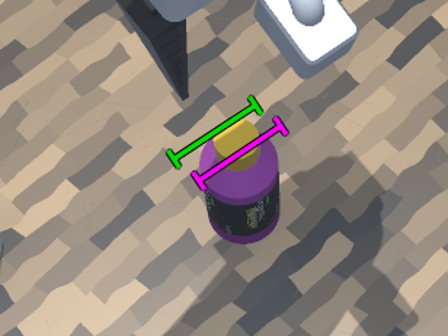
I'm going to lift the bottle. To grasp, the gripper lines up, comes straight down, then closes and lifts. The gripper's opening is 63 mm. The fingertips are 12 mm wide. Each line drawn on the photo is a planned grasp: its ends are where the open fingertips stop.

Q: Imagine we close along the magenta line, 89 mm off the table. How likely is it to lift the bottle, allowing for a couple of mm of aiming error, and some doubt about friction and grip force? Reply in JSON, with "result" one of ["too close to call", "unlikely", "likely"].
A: {"result": "likely"}
